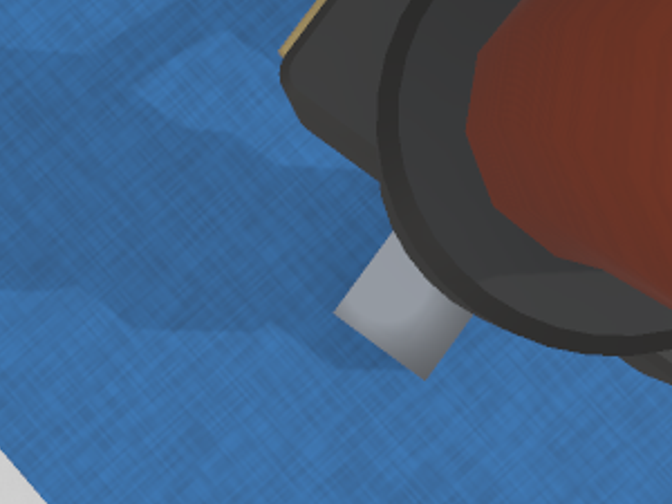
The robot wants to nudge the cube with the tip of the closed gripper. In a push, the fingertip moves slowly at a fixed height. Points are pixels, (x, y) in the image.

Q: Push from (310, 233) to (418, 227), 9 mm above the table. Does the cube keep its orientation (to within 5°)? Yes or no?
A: No
